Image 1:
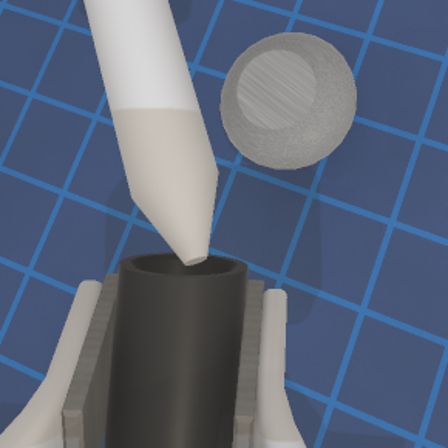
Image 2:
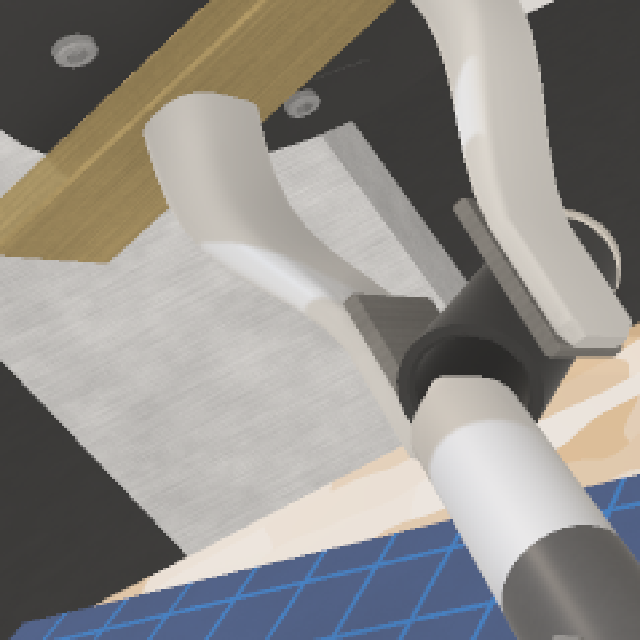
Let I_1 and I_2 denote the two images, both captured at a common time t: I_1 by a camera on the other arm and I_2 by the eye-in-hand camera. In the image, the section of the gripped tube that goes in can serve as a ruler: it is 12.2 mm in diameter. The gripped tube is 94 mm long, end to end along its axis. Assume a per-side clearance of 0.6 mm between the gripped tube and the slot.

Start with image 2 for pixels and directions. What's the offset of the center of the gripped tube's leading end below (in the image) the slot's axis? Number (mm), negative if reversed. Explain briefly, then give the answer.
Tip at (443, 388), slot at (470, 390)
Gap along the axis ≈ 0.9 mm
Pushed straight in, it lands at (445, 385)
Its miss has a component of 6.2 px toward the top of the picture
Scale that way ≈ 7.75 px/mm
Offset = 6.2 / 7.75 = 0.8 mm
Answer: -0.8
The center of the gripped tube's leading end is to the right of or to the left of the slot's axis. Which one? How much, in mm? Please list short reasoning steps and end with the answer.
Tip at (443, 388), slot at (470, 390)
Gap along the axis ≈ 0.9 mm
Pushed straight in, it lands at (445, 385)
Its miss has a component of 24.6 px to the left
Scale that way ≈ 8.53 px/mm
Offset = 24.6 / 8.53 = 2.9 mm
Answer: Left, 2.9 mm
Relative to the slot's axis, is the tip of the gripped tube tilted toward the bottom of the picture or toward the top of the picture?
Up
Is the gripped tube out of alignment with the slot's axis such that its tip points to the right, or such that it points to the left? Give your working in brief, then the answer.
Tip at (443, 388)
50 mm back along its center line: (581, 603)
If it were straight, that would be at (255, 629)
The difference has a component of 294.4 px to the right
At about 11.5 px/mm, that's 294.4 / 11.5 = 25.6 mm
Its back end leans asin(25.6 / 50) = 31° that way, so its tip points to the left
Answer: Left
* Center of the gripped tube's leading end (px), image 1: (196, 261)
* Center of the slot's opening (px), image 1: (184, 264)
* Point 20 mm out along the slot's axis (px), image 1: (195, 116)
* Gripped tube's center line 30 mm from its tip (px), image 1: (144, 67)
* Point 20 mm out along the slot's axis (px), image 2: (414, 468)
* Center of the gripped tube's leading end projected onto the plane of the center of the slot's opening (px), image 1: (195, 268)
